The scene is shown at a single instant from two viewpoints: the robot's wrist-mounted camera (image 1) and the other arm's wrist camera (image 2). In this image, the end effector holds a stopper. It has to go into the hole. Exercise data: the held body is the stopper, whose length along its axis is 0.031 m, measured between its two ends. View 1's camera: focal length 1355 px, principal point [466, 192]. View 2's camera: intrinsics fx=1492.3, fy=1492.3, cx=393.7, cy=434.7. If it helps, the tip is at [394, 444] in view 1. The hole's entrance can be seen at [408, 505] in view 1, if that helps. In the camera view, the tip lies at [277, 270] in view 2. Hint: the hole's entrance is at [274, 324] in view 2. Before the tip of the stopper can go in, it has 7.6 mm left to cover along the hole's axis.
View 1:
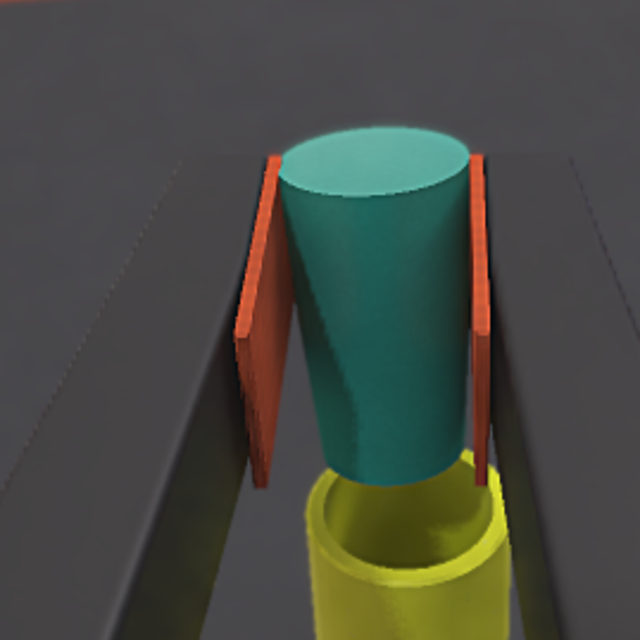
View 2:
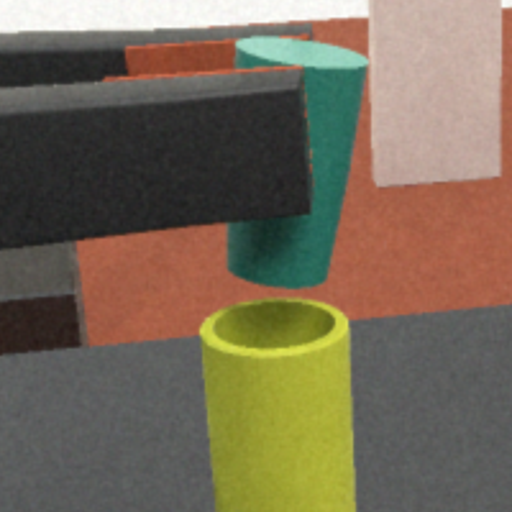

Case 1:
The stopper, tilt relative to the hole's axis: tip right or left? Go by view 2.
Left

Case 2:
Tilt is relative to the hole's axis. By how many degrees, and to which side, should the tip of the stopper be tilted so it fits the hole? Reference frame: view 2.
9.5° to the right

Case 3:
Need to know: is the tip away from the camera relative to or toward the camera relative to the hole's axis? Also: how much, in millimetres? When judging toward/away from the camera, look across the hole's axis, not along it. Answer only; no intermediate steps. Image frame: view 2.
Away, 1.3 mm

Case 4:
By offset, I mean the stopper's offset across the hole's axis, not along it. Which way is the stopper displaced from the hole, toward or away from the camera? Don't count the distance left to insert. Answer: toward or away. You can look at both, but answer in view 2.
away

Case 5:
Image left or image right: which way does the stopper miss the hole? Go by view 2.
Image right

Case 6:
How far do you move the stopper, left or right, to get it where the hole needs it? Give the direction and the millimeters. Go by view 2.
0.8 mm left
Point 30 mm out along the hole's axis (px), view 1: [401, 264]
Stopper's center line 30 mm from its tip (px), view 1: [373, 166]
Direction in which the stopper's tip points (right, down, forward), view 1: [0.04, 0.93, 0.38]
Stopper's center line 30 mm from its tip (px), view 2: [301, 57]
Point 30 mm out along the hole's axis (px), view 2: [261, 116]
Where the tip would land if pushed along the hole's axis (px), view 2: [280, 320]
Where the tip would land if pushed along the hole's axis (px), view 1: [396, 500]
